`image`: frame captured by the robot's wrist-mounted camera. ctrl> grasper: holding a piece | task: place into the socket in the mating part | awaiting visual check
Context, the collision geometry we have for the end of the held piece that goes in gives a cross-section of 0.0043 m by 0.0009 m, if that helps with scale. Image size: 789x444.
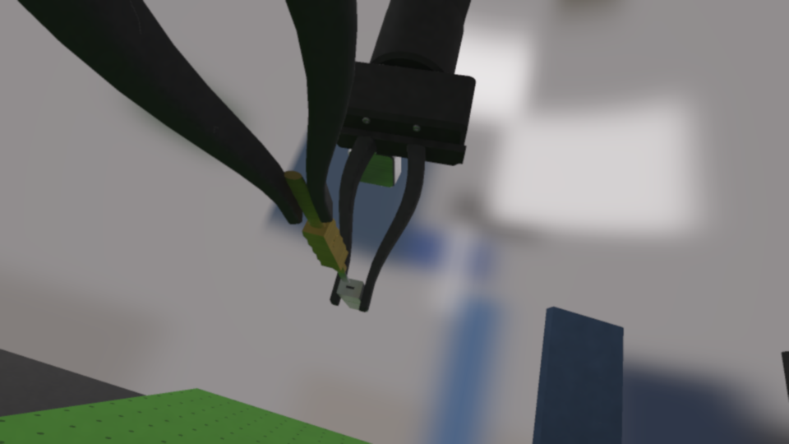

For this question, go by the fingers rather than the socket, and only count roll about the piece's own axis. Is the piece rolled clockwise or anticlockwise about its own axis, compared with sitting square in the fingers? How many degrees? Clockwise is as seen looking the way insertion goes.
Hard to tell from this view: probably between 42 degrees clockwise and 10 degrees clockwise. I'd look again from closer, or from another side.
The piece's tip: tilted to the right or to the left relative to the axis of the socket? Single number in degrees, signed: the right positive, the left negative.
1
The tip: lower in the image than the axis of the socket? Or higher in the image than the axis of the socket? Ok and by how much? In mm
0 mm
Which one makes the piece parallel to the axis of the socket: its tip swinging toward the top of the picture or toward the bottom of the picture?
up
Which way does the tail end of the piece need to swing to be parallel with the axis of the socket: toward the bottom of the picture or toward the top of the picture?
down
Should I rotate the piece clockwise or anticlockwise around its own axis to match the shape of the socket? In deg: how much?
Can't tell exactly from this view: probably between 6 degrees clockwise and 25 degrees anticlockwise. A closer look or another angle would help.
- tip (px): (346, 282)
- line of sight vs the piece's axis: 24 degrees
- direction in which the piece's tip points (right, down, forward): [0.07, 0.51, 0.85]
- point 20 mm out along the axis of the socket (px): (343, 278)
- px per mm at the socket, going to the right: 1.7
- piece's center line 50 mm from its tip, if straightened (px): (325, 251)
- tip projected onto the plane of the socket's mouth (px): (350, 287)
